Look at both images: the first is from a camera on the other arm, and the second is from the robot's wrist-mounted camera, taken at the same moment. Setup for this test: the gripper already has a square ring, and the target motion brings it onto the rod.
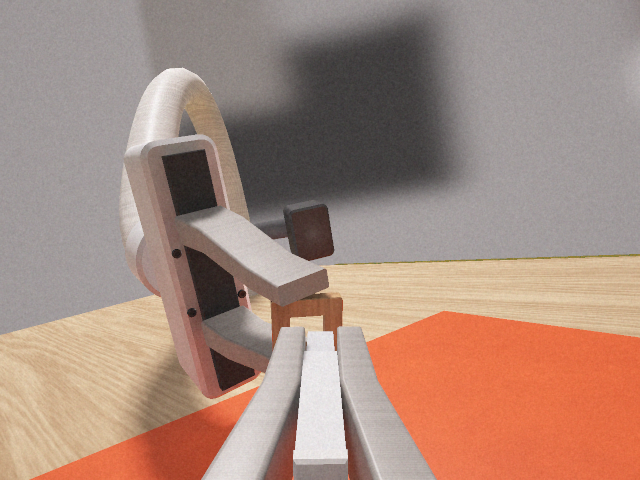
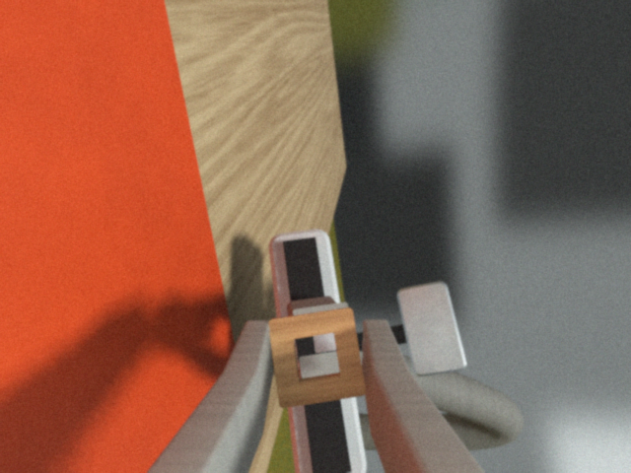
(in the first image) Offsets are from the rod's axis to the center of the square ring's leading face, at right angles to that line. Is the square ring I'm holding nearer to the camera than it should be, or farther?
It's farther than it should be.

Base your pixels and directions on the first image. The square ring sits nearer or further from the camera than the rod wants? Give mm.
Further, 2 mm.

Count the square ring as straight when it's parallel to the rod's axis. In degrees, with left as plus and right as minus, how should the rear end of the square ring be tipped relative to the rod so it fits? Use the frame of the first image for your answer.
-8°

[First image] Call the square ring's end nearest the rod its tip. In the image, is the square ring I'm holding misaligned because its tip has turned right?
Yes

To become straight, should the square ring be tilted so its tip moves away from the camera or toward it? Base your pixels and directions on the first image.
It should be tilted so its tip moves toward the camera.

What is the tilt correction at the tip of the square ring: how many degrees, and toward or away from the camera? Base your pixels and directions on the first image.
5° toward the camera

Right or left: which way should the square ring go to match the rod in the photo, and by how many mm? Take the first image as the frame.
Right, 4 mm

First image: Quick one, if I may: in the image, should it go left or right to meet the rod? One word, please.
right

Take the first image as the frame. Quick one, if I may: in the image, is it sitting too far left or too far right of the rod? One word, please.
left
